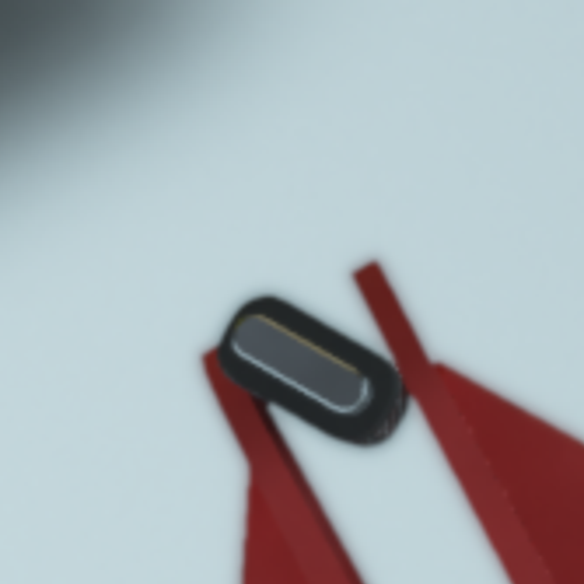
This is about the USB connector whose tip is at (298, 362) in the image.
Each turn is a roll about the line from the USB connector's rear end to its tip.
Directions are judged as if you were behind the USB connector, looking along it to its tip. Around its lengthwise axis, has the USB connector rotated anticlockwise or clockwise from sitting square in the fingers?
Clockwise
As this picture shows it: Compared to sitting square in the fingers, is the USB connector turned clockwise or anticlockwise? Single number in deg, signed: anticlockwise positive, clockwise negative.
31
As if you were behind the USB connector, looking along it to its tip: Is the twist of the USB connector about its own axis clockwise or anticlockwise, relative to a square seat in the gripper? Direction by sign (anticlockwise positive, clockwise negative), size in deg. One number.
-31
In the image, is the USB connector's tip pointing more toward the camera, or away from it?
Toward
